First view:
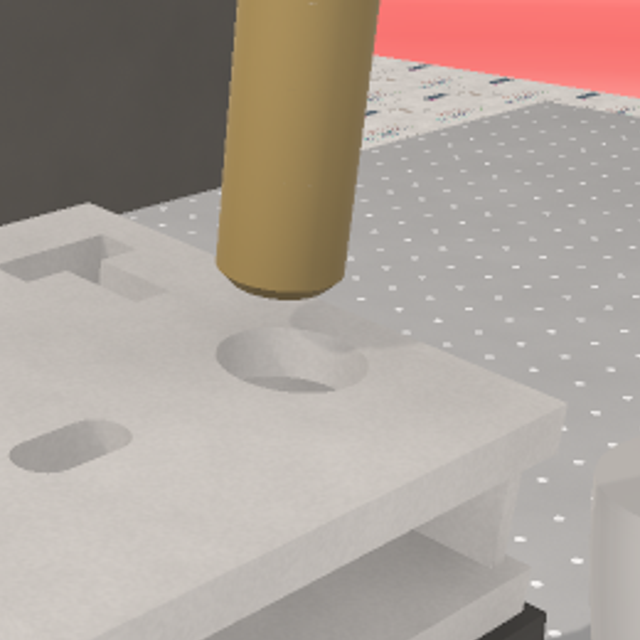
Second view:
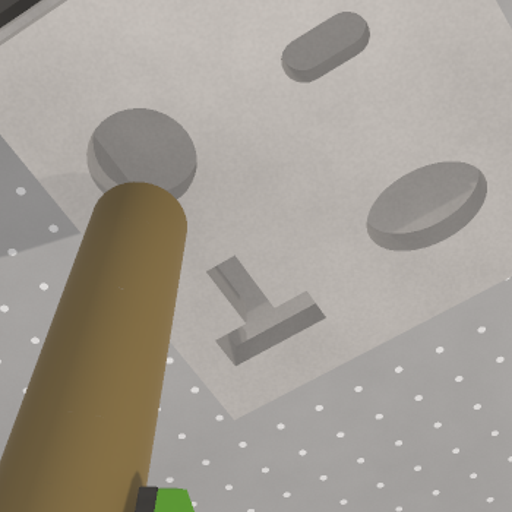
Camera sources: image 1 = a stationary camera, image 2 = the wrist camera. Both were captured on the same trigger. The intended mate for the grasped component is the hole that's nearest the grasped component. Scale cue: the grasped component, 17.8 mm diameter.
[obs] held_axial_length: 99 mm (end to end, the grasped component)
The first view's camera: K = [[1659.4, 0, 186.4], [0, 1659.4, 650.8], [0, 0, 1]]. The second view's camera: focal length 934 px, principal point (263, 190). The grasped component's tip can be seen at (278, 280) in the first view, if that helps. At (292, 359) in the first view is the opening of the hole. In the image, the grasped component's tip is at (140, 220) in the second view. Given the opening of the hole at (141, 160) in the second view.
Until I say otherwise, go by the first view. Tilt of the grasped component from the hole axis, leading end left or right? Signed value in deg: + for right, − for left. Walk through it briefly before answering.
Leading end at (278, 280)
30 mm back along its center line: (302, 57)
If it were straight, that would be at (302, 57)
The difference has a component of 0.0 px left
At about 7.83 px/mm, that's 0.0 / 7.83 = 0.0 mm
Its back end leans asin(0.0 / 30) = 0° that way
Answer: 0

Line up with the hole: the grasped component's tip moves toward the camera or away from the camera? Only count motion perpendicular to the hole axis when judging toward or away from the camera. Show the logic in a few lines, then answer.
The first view: leading end at (278, 280), hole at (292, 359)
The second view: leading end at (140, 220), hole at (141, 160)
Let g be the gap along the axis, d the offset away from the first view's camera, and s the offset to the right in the first view
s ≈ -3.0 mm
In the first view it looks 10.4 mm out along the axis: 0.91 g + 0.41 d = 10.4
In the second view it looks 10.9 mm out along the axis: 0.41 g + 0.91 d - 0.01 s = 10.9
Solving: g = 7.6 mm, d = 8.5 mm
Answer: toward
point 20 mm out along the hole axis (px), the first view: (308, 216)
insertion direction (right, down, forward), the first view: [-0.07, 0.82, 0.56]
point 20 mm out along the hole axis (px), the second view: (128, 206)
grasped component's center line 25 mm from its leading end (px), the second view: (122, 290)
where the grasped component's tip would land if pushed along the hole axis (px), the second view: (145, 202)
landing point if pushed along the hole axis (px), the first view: (273, 332)

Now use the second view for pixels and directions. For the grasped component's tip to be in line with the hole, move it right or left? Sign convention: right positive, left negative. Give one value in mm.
-2.8
